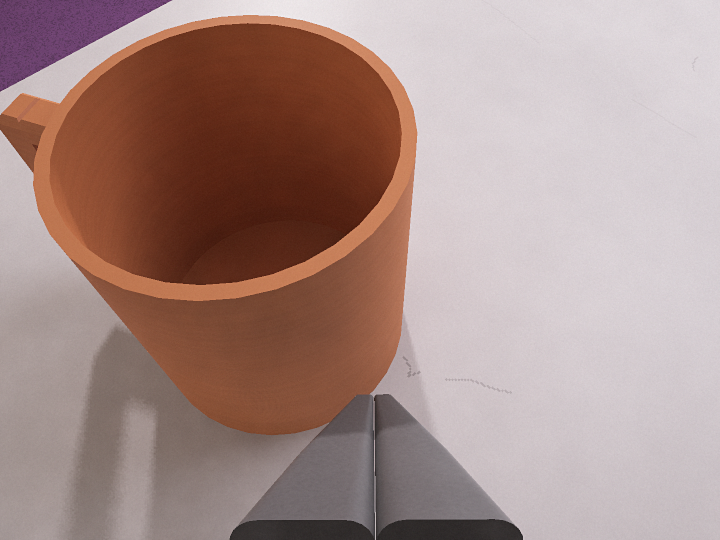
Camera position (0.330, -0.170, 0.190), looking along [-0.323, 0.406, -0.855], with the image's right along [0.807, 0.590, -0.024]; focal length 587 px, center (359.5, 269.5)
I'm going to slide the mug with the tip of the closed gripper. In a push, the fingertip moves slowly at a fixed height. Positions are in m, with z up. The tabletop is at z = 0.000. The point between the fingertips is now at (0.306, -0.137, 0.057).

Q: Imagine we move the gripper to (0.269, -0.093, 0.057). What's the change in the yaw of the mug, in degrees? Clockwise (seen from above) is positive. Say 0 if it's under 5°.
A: -29

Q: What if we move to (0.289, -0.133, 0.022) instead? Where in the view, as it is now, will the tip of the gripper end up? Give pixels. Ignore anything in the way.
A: (335, 407)

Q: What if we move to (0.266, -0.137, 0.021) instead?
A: (269, 376)
